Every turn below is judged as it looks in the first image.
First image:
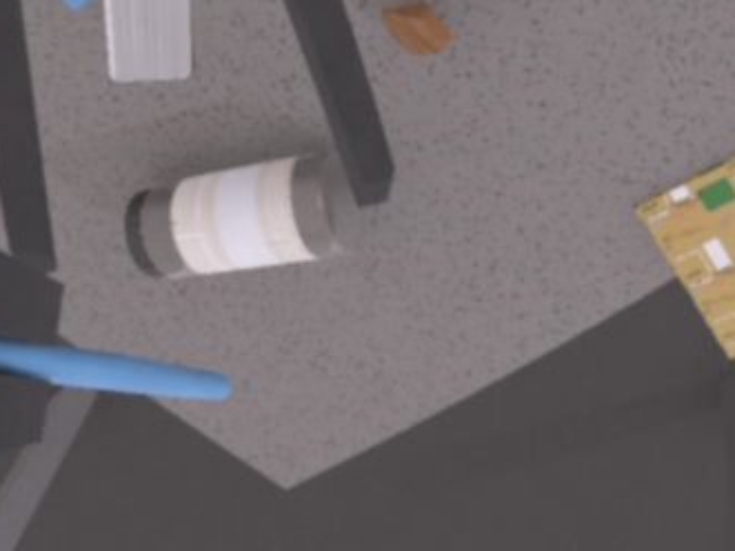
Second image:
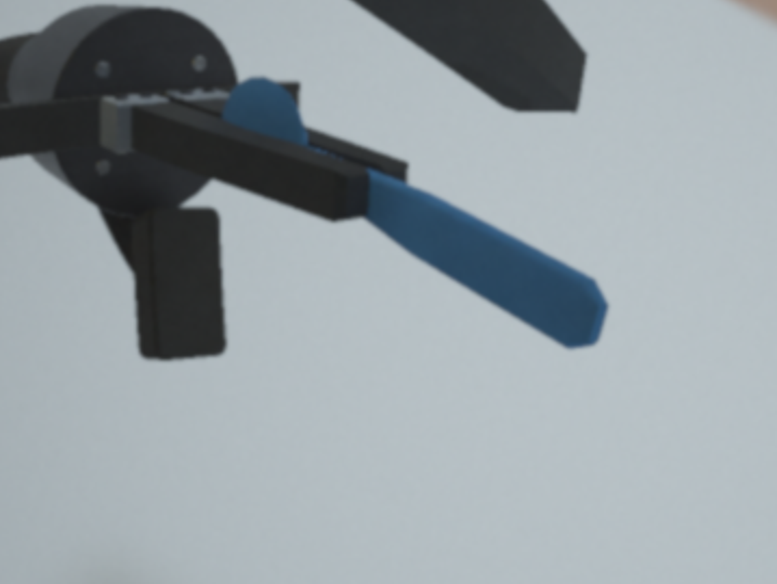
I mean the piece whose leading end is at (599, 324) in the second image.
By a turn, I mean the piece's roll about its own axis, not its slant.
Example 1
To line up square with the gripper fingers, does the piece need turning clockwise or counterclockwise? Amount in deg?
Clockwise, 5 degrees
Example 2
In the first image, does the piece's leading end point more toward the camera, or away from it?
Away
